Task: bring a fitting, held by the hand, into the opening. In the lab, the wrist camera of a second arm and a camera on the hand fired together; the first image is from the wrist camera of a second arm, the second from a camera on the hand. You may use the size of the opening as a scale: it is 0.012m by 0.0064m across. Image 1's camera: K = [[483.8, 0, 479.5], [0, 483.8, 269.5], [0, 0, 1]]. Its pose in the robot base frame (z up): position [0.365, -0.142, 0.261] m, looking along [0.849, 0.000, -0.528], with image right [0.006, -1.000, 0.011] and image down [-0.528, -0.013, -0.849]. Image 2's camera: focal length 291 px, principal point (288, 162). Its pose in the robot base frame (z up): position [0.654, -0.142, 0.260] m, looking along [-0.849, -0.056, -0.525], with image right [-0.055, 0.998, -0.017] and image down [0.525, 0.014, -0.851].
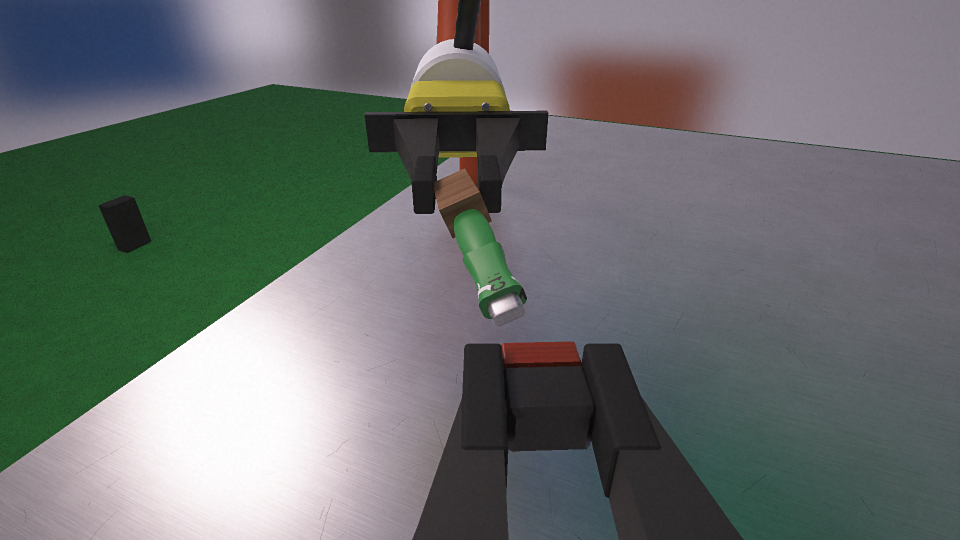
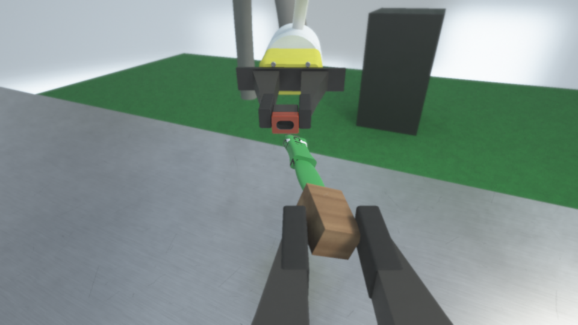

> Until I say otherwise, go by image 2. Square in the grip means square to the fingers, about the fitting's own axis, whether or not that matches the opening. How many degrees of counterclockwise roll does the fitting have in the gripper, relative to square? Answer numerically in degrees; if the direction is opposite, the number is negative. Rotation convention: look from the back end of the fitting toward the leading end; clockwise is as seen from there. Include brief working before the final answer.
Across its leading end, its midline runs from (285, 136) to (299, 140)
Square in the fingers, that would run from (285, 138) to (299, 137)
So it's rolled about 21° clockwise
Final answer: -21
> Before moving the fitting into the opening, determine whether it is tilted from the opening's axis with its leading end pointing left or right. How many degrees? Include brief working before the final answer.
Leading end at (292, 138)
50 mm back along its center line: (309, 179)
If it were straight, that would be at (292, 184)
The difference has a component of 17.0 px right
At about 1.92 px/mm, that's 17.0 / 1.92 = 8.9 mm
Its back end leans asin(8.9 / 50) = 10° that way, so its leading end points left
Final answer: left, 10°
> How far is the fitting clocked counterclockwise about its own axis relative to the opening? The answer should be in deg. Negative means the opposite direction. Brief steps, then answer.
Across its leading end, its midline runs from (285, 136) to (299, 140)
Matched to the opening, that would run from (285, 138) to (299, 137)
So it's rolled about 21° clockwise
Final answer: -21
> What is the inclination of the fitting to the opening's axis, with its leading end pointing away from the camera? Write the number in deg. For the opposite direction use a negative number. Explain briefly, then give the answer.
Leading end at (292, 138)
50 mm back along its center line: (309, 179)
If it were straight, that would be at (292, 184)
The difference has a component of 4.3 px toward the camera
At about 1.54 px/mm, that's 4.3 / 1.54 = 2.8 mm
Its back end leans asin(2.8 / 50) = 3° that way, so its leading end points away from the camera
Final answer: 3
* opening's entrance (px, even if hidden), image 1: (536, 361)
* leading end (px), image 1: (509, 316)
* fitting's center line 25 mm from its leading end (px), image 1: (489, 271)
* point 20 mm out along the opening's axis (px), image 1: (527, 317)
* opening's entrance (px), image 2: (285, 125)
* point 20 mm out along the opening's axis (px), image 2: (284, 138)
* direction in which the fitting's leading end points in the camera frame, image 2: [-0.17, -0.50, 0.85]
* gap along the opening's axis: 20.2 mm
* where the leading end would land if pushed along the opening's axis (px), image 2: (292, 124)
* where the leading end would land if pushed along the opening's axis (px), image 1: (516, 361)
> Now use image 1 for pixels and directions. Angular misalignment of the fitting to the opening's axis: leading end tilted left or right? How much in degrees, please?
right, 10°
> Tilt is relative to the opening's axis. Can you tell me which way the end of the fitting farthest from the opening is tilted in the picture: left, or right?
Left
